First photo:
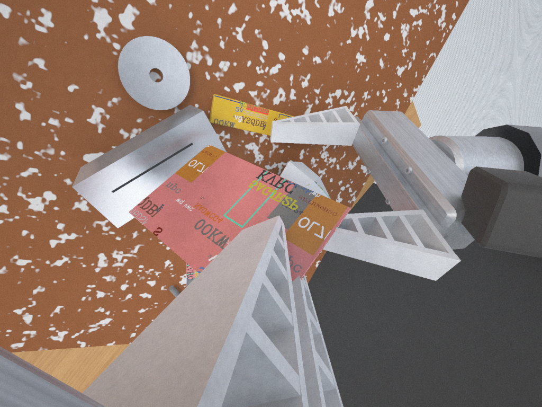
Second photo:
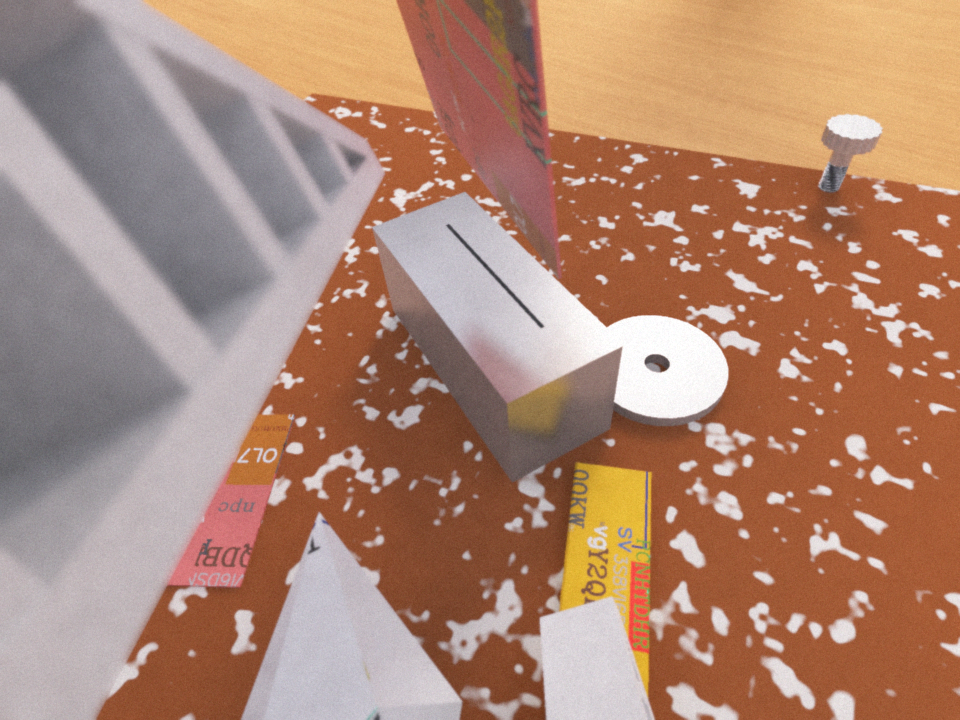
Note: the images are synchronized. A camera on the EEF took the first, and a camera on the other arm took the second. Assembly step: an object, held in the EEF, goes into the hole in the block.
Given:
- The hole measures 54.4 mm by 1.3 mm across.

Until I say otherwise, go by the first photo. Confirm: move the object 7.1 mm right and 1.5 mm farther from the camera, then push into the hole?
Not yet. That move goes the wrong way. Tilt the object's back end 21° left and 12° closer to the camera, pivoting on its tip. Shift the object 7.1 mm left and 1.5 mm farther from the camera. Then guide it straight in.
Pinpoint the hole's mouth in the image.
(153, 166)
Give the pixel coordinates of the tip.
(172, 175)
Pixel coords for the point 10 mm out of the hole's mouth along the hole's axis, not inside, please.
(155, 172)
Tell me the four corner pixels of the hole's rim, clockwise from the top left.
(113, 190), (190, 143), (191, 145), (114, 192)
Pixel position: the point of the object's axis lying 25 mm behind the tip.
(202, 194)
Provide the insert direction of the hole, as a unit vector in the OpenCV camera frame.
[-0.47, -0.41, 0.78]
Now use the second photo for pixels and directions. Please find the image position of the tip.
(496, 197)
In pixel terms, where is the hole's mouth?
(490, 271)
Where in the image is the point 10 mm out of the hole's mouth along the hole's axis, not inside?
(488, 242)
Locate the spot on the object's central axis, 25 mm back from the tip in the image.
(479, 128)
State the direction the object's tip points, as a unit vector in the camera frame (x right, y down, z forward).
[0.17, 0.30, 0.94]
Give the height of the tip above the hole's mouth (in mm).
28.4
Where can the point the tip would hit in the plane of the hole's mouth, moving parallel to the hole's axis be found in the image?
(502, 285)
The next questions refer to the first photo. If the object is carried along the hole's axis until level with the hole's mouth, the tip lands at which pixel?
(164, 161)
